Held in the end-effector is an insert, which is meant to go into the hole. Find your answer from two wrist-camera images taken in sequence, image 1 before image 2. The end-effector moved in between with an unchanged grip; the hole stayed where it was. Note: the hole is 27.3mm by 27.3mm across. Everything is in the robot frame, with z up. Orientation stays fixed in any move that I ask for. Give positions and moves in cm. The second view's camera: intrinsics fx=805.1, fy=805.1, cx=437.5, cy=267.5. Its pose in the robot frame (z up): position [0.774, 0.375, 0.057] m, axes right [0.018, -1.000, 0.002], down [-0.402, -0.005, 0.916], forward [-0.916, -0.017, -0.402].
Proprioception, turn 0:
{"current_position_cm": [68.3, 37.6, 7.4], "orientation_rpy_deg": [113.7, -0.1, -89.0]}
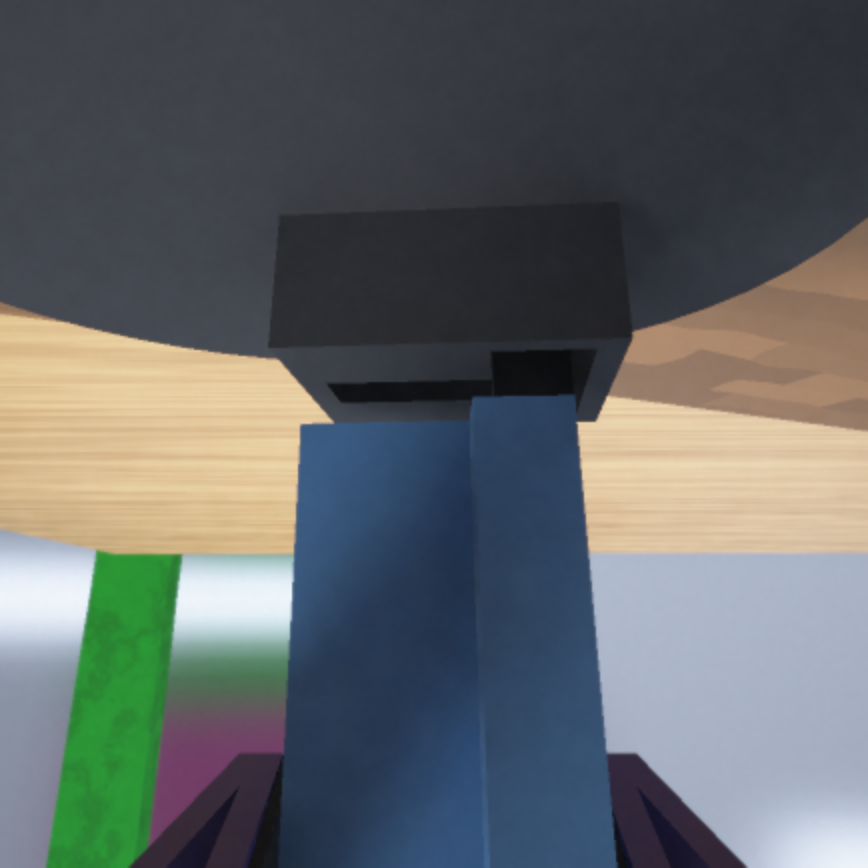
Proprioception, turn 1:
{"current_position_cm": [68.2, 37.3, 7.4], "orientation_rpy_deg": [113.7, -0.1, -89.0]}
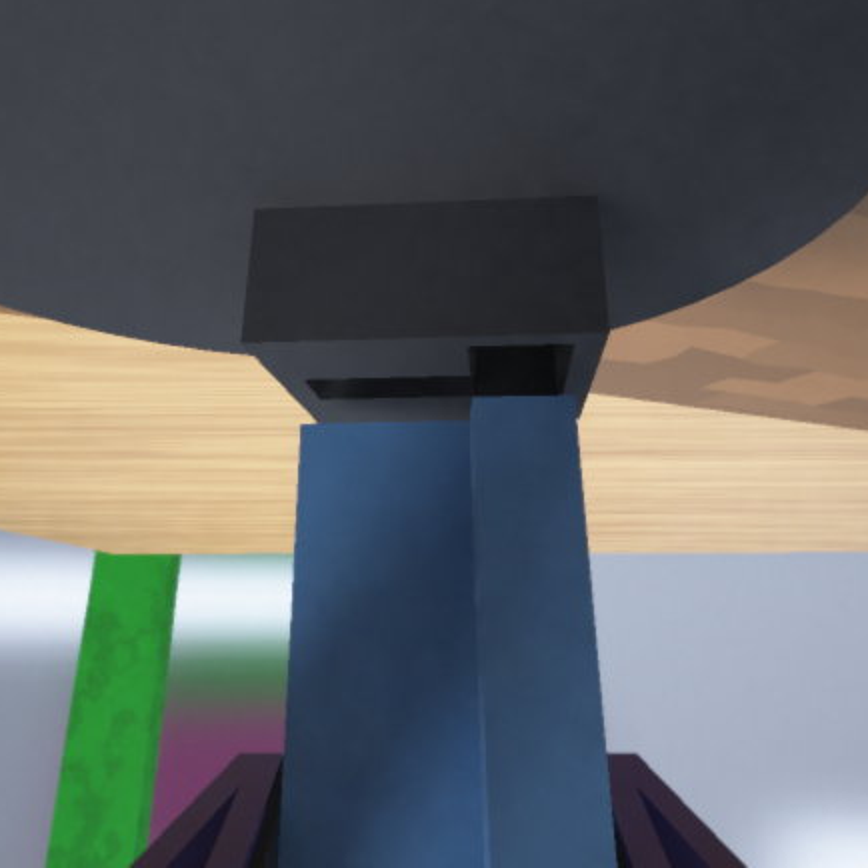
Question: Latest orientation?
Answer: [113.7, -0.1, -89.0]
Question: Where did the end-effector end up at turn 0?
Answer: [68.3, 37.6, 7.4]
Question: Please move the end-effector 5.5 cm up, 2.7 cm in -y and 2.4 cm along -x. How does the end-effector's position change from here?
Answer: [-2.4, -2.7, 5.5]
